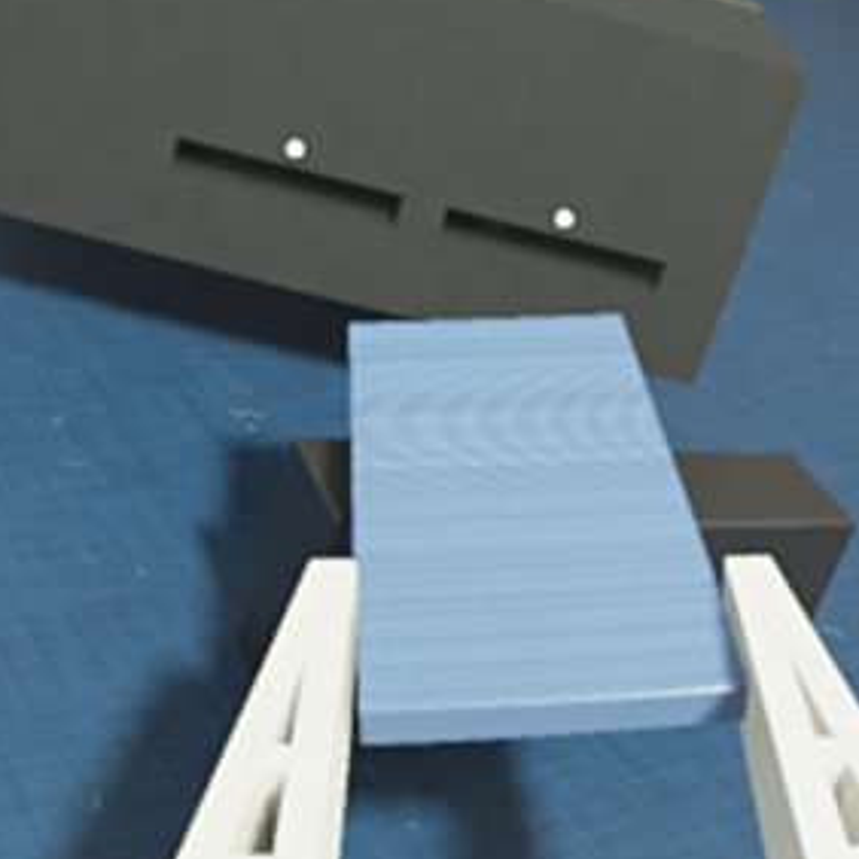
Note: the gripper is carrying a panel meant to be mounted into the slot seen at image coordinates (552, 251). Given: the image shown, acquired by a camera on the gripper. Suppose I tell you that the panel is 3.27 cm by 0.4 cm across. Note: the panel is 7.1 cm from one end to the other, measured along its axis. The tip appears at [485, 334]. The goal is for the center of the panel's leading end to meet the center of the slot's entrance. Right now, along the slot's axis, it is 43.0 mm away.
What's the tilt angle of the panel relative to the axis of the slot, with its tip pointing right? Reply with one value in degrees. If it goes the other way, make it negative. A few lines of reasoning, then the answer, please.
Tip at [485, 334]
50 mm back along its center line: [530, 575]
If it were straight, that would be at [509, 570]
The difference has a component of 19.9 px right
At about 10.66 px/mm, that's 19.9 / 10.66 = 1.9 mm
Its rear end leans asin(1.9 / 50) = 2° that way, so its tip points left
Answer: -2
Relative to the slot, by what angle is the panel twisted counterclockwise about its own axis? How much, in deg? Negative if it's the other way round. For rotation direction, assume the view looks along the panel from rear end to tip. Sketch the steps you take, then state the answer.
Across its tip, its midline runs from [350, 338] to [618, 328]
Matched to the slot, that would run from [355, 304] to [612, 362]
So it's rolled about 16° counterclockwise
Answer: 16
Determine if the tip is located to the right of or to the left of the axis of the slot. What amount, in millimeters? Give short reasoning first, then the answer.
Tip at [485, 334], slot at [552, 251]
Gap along the axis ≈ 43.0 mm
Pushed straight in, it lands at [472, 202]
Its miss has a component of 71.8 px left
Scale that way ≈ 6.78 px/mm
Offset = 71.8 / 6.78 = 10.6 mm
Answer: 10.6 mm left
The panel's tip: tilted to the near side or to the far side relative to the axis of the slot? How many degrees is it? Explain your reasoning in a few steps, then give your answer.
Tip at [485, 334]
50 mm back along its center line: [530, 575]
If it were straight, that would be at [509, 570]
The difference has a component of 8.2 px to the far side
At about 8.6 px/mm, that's 8.2 / 8.6 = 1.0 mm
Its rear end leans asin(1.0 / 50) = 1° that way, so its tip points to the near side
Answer: 1 degree to the near side
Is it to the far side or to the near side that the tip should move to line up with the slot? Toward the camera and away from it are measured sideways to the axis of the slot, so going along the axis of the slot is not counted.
far side
